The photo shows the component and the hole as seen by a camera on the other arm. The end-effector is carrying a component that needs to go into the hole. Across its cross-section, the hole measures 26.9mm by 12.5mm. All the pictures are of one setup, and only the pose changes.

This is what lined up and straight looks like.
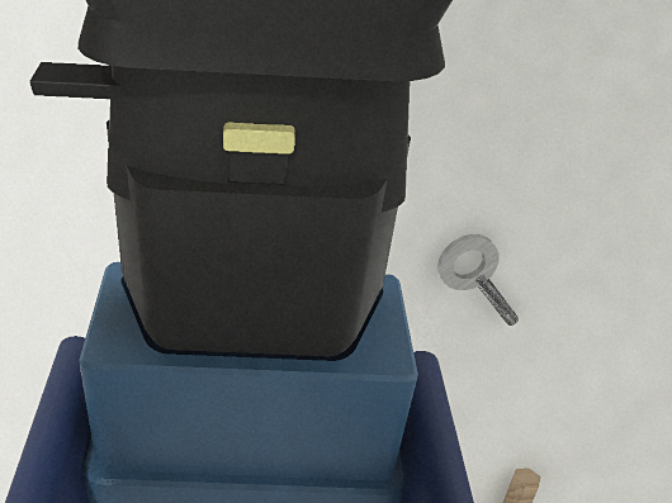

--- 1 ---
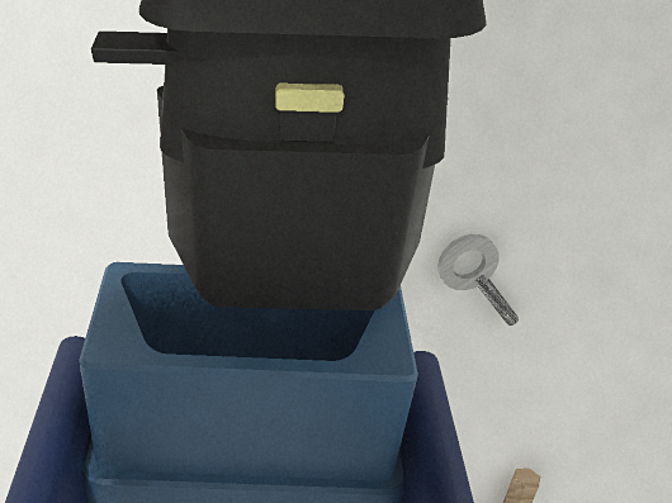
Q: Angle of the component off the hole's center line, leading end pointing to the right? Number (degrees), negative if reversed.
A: +1

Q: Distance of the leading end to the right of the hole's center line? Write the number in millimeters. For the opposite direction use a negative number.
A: +4.0

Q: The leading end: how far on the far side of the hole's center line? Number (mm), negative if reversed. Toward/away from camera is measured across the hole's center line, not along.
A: +5.7

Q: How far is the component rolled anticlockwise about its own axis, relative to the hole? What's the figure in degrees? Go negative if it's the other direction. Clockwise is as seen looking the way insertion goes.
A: 0

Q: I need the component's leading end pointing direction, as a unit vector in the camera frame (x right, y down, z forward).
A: [-0.03, 0.71, 0.70]

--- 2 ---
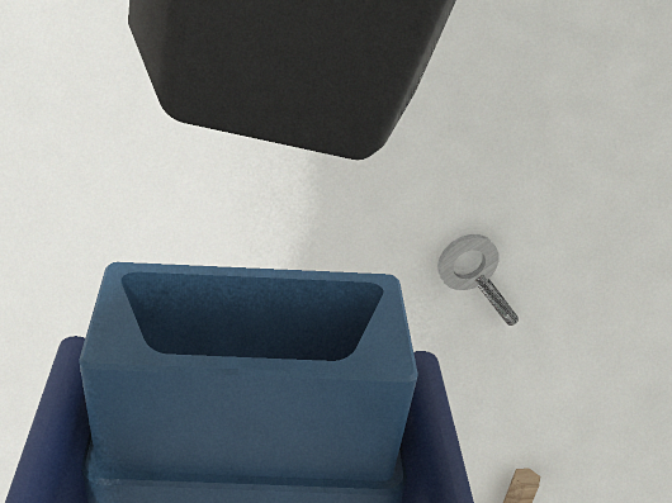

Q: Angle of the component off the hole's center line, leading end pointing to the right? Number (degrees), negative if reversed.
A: -11

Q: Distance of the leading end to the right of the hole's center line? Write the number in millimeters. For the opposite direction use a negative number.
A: +0.9

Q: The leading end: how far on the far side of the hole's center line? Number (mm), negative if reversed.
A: +6.8

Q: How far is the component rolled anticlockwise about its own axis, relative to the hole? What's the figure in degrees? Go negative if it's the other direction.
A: 0

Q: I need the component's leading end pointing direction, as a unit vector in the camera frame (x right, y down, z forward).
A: [-0.23, 0.55, 0.80]

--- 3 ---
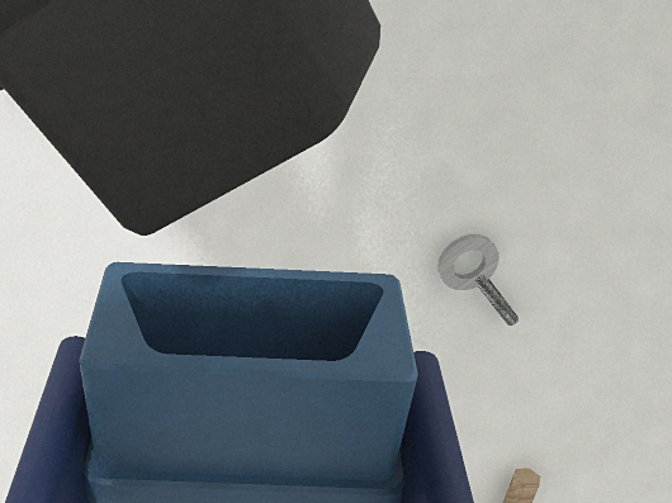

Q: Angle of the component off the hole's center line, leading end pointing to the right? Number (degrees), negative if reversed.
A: +34

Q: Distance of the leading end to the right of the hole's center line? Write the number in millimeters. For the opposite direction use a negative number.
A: -1.7

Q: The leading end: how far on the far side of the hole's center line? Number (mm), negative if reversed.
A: -2.8

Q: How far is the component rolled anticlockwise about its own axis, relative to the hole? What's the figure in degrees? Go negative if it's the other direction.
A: -1

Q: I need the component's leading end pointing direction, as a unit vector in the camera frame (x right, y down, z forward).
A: [0.52, 0.62, 0.58]

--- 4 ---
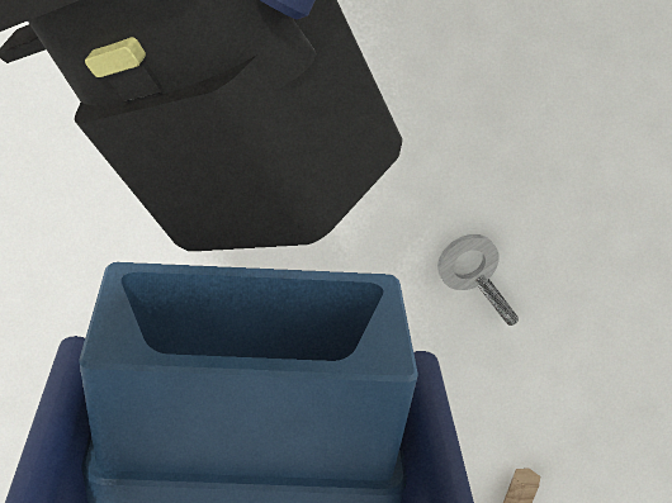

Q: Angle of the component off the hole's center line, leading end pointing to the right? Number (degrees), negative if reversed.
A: +32

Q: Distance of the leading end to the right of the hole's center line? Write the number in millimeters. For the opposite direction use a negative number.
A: +1.2

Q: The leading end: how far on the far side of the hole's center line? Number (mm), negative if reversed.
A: +7.7

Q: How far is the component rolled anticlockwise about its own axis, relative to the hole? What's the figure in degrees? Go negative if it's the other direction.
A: -28

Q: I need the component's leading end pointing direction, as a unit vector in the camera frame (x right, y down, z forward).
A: [0.48, 0.57, 0.66]

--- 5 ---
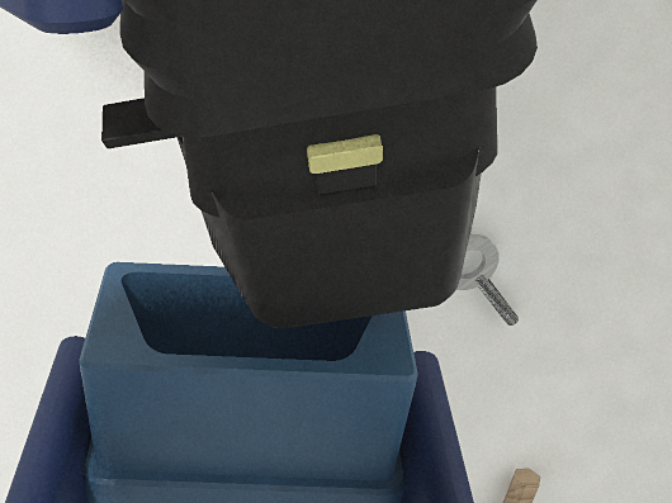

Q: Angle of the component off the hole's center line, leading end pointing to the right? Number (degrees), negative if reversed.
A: +9

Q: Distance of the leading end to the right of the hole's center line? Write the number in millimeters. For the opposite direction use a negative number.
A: +9.1

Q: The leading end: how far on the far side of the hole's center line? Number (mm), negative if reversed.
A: +4.3

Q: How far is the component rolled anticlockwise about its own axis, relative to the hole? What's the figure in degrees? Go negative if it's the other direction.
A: +4

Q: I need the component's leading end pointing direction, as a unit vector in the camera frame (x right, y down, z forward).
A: [0.14, 0.46, 0.87]

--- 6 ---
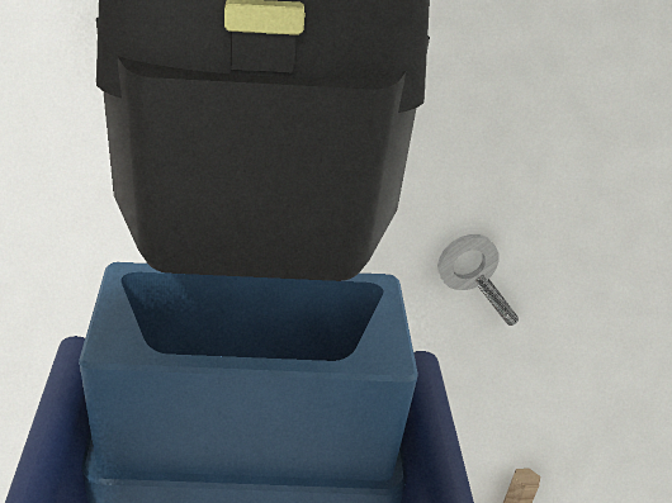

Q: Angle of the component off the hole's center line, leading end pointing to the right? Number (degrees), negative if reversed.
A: 0

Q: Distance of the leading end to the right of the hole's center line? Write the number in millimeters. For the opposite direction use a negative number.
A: 0.0

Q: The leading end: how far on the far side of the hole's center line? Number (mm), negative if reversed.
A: 0.0

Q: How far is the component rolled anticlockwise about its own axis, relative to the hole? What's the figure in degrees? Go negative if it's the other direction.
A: 0

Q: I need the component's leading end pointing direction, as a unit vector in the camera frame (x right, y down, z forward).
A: [-0.05, 0.73, 0.69]

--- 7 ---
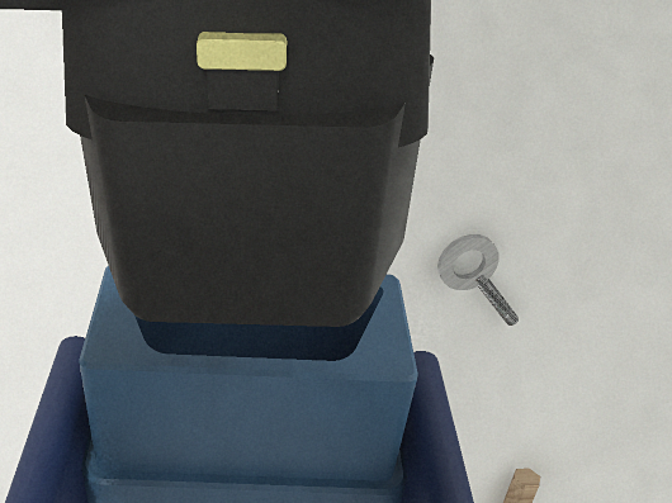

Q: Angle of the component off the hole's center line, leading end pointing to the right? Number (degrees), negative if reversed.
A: +2

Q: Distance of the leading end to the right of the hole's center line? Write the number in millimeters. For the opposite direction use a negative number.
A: -0.5

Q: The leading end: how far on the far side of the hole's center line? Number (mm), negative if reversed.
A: -6.7

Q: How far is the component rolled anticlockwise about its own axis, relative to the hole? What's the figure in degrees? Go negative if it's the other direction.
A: -1

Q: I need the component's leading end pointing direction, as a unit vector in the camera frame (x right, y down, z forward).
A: [-0.01, 0.71, 0.71]
